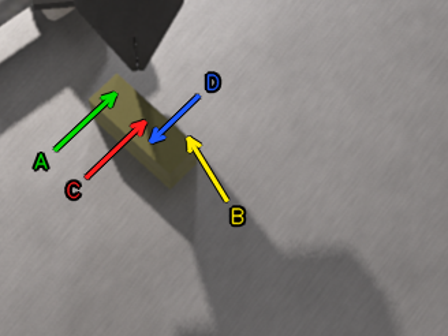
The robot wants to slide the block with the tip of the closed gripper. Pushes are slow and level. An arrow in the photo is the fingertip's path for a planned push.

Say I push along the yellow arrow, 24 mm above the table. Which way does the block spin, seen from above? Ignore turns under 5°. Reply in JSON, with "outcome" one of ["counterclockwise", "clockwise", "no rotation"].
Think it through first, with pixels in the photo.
The push goes from (226, 200) to (188, 138).
In the photo, it goes mostly up.
The center of mass is at (143, 132). Projected to the push's height, it's at (143, 126).
The push's line passes right of the center of mass.
Pushing up, right of the center of mass, turns it counterclockwise.
Answer: {"outcome": "counterclockwise"}
